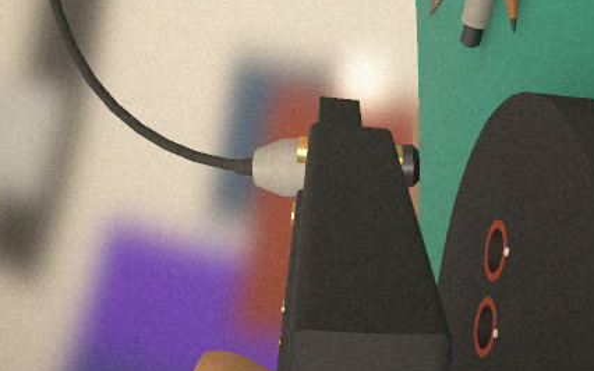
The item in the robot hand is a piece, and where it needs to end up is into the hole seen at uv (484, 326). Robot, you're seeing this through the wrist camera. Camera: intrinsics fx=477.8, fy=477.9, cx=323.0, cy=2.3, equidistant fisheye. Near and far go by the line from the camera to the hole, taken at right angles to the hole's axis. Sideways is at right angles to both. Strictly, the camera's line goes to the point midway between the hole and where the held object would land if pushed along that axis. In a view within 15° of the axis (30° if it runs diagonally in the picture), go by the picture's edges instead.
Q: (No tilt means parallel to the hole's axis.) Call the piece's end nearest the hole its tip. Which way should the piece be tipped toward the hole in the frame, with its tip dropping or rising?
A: dropping

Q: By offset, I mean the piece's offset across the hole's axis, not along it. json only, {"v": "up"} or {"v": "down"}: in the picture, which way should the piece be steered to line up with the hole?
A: {"v": "down"}

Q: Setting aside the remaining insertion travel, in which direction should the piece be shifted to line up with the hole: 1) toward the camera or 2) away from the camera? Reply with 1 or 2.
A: 1

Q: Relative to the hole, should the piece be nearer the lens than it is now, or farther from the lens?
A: Nearer

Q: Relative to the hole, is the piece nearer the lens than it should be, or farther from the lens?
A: Farther

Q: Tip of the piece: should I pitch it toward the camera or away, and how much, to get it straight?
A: Away, 8°

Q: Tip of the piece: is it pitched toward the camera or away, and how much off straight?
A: Toward, 8°

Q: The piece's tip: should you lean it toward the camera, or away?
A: away
